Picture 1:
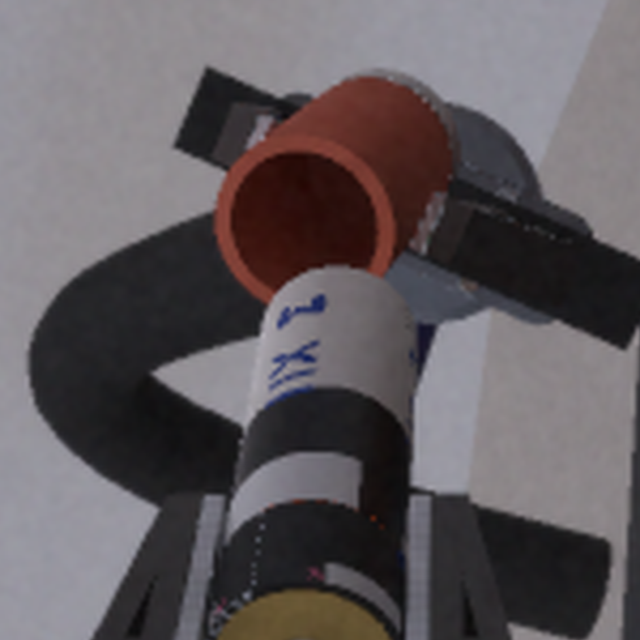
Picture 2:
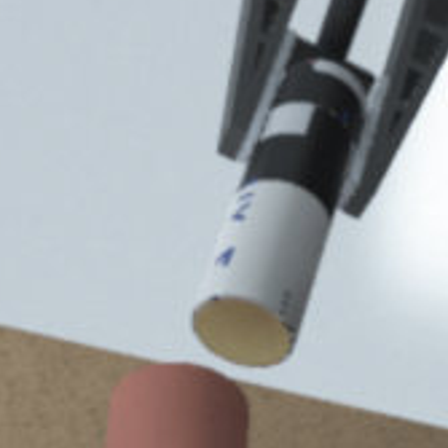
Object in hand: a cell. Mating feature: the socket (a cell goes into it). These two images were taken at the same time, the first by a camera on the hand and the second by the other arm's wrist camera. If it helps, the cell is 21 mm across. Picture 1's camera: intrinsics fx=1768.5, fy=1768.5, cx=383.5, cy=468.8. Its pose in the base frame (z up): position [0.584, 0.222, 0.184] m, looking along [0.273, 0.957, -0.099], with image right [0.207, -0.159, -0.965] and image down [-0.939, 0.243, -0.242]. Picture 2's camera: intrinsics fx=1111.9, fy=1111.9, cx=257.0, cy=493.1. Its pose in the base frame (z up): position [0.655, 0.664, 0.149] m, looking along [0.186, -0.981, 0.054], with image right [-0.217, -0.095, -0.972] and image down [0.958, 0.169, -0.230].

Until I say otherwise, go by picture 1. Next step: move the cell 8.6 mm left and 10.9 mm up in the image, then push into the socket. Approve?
Not yet. Swing the cell's tail end 12 degrees left and 10 degrees up in the image, pivoting on its tip. Then make that move, and guide it straight in.

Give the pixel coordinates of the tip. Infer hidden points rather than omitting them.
[339, 334]

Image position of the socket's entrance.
[303, 227]

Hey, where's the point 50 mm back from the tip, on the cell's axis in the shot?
[317, 549]

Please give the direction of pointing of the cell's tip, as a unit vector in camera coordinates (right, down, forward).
[0.03, -0.55, 0.83]

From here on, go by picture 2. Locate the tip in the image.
[242, 333]

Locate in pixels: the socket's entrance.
[179, 409]

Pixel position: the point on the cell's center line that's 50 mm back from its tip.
[300, 159]

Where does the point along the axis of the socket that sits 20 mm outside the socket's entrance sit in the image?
[183, 334]

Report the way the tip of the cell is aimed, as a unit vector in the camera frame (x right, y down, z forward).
[-0.25, 0.83, -0.51]

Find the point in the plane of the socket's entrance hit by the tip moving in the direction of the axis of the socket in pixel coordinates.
[241, 384]

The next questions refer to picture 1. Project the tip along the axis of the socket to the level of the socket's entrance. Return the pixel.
[363, 304]
